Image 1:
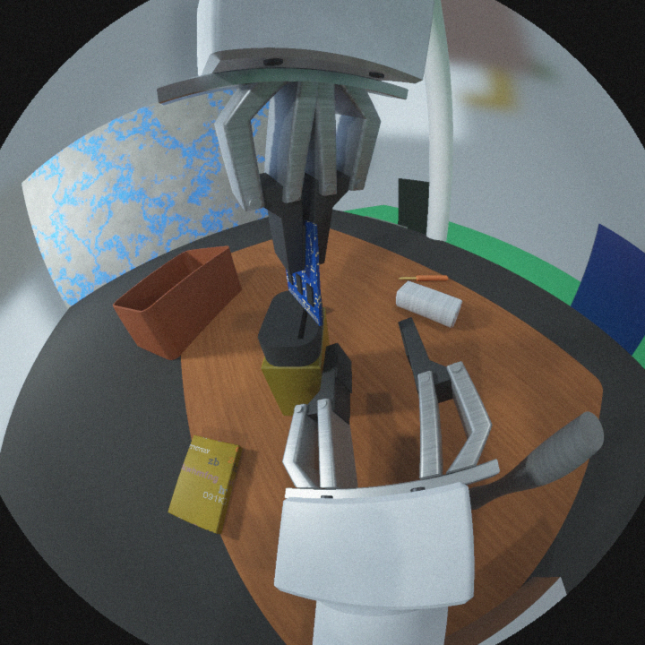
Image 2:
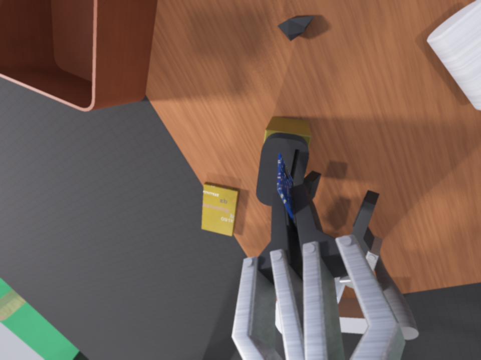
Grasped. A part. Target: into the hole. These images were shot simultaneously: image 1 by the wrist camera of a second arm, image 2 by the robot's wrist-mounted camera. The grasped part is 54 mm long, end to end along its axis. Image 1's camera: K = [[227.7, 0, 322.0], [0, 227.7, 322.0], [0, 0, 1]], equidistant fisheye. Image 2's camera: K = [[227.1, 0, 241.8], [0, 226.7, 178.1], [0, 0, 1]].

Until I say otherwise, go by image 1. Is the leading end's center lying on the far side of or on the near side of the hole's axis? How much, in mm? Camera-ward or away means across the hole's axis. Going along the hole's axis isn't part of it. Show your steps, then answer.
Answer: Image 1: leading end at (303, 305), hole at (305, 313)
Image 2: leading end at (291, 179), hole at (291, 177)
Let g be the gap along the axis, d the offset away from image 1's camera, and s the offset to the right in image 1
s ≈ -0.2 mm
In image 1 it looks 4.7 mm out along the axis: 0.81 g + 0.58 d = 4.7
In image 2 it looks 1.0 mm out along the axis: 0.42 g - 0.91 d - 0.07 s = 1.0
Solving: g = 4.9 mm, d = 1.2 mm
Answer: far side, 1.2 mm

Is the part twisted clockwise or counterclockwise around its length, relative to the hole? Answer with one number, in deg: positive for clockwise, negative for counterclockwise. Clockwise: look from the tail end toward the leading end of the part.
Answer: -32

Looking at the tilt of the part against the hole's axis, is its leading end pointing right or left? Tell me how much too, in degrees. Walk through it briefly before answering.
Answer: Leading end at (303, 305)
20 mm back along its center line: (300, 276)
If it were straight, that would be at (298, 276)
The difference has a component of 2.0 px right
At about 1.79 px/mm, that's 2.0 / 1.79 = 1.1 mm
Its tail end leans asin(1.1 / 20) = 3° that way, so its leading end points left
Answer: left, 3°
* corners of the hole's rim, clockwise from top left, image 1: (306, 293), (311, 293), (303, 339), (297, 339)
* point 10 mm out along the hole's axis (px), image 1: (302, 299)
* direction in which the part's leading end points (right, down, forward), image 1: [0.04, 0.78, 0.63]
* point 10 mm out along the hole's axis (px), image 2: (291, 183)
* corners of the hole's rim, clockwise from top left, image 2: (295, 149), (299, 149), (288, 203), (284, 202)
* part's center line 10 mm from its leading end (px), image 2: (291, 185)
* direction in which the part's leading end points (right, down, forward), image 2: [0.15, -0.43, 0.89]
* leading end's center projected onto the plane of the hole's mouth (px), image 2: (291, 176)
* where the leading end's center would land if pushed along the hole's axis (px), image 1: (304, 312)
